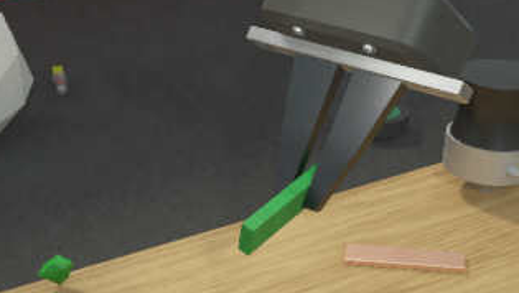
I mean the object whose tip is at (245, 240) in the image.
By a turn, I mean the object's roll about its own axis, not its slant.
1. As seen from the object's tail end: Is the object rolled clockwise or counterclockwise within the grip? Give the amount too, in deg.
Counterclockwise, 18°
